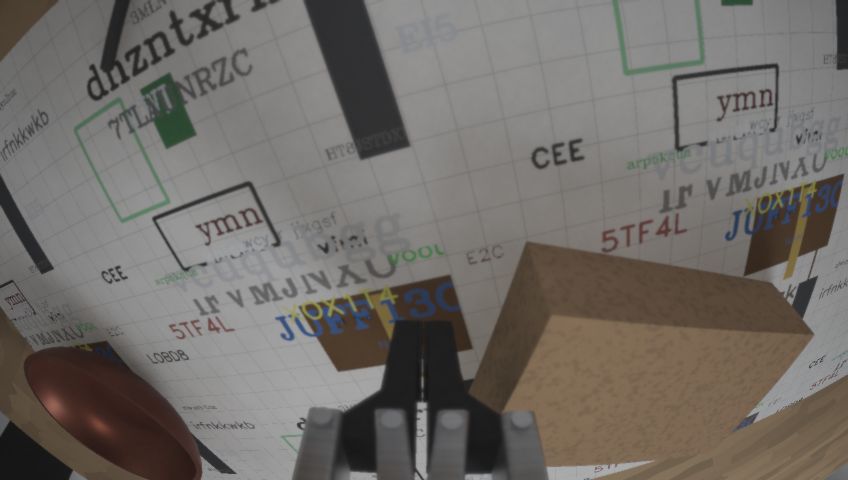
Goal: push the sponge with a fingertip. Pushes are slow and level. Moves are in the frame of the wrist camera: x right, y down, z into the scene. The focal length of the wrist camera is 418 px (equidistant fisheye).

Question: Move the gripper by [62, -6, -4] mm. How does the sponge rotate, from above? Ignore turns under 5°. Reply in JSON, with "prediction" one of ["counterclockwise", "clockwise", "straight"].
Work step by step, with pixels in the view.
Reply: The push goes from [423, 342] to [628, 319].
In the view, it goes mostly right.
The center of mass is at [645, 374]. Projected to the push's height, it's at [643, 368].
The push's line passes above the center of mass.
Pushing right, above the center of mass, turns it clockwise.
Answer: {"prediction": "clockwise"}
